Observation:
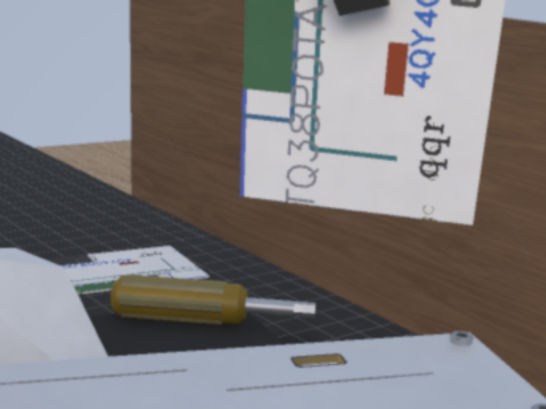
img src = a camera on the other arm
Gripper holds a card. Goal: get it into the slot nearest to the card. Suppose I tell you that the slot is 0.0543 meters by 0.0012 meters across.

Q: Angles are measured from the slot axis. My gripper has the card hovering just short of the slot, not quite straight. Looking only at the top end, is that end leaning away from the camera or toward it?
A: Toward the camera.
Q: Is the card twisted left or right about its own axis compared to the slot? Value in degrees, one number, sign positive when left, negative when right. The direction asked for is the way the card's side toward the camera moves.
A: 29
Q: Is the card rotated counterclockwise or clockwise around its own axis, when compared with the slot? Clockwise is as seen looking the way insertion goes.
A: Clockwise
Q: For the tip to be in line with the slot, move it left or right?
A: Left
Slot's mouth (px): [334, 381]
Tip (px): [354, 210]
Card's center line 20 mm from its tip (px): [361, 123]
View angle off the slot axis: 64°
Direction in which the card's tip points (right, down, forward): [-0.06, 0.90, 0.43]
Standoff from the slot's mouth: 44 mm
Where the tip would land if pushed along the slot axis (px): [339, 380]
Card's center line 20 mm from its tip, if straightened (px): [362, 122]
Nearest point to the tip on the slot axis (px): [348, 210]
